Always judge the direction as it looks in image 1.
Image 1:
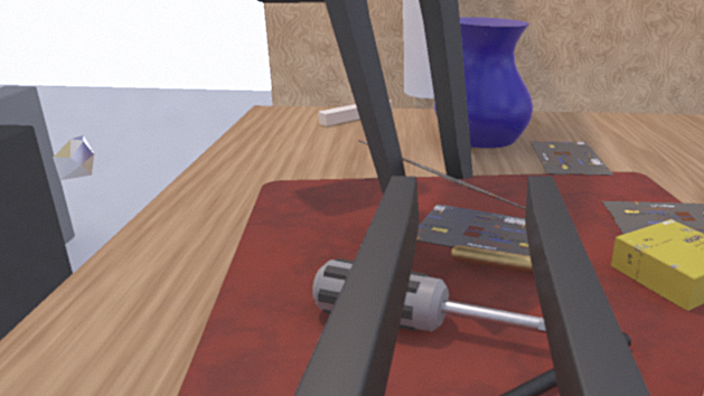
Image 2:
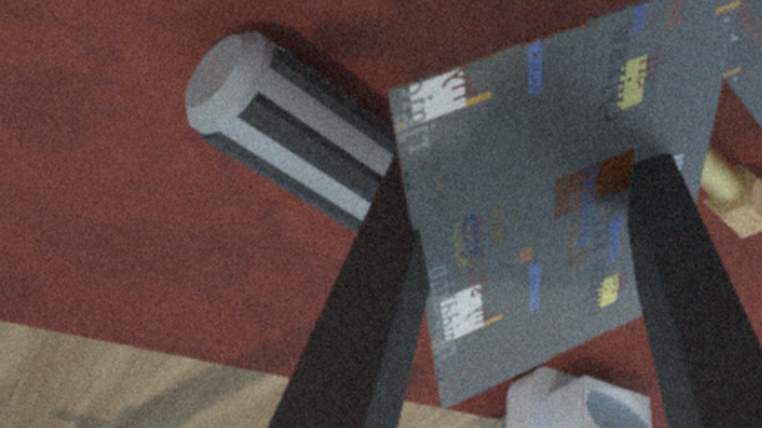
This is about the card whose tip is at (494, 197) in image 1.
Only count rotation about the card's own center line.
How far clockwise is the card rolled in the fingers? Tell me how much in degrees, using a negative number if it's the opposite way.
28
